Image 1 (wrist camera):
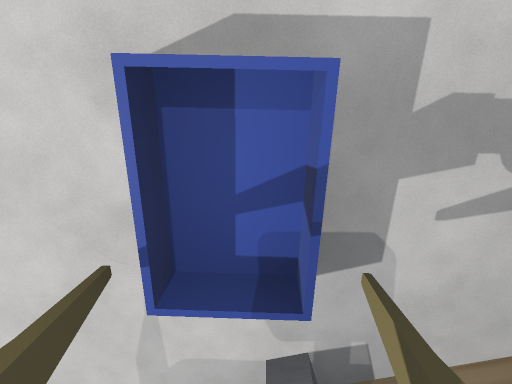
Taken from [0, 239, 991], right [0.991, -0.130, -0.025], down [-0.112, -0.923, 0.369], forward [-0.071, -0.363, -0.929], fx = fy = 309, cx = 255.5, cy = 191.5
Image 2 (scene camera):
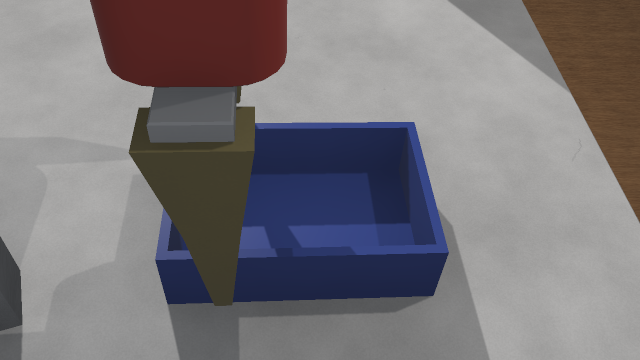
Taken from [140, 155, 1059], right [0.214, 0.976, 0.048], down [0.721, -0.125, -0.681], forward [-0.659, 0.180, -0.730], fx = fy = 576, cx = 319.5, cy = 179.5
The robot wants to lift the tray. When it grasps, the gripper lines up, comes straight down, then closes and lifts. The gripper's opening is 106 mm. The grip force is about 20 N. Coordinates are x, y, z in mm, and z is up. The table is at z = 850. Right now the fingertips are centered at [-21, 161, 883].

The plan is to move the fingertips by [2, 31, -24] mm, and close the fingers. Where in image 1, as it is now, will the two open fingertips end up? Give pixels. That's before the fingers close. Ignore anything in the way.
[119, 183] and [350, 188]

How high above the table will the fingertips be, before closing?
9 mm

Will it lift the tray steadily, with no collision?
Yes
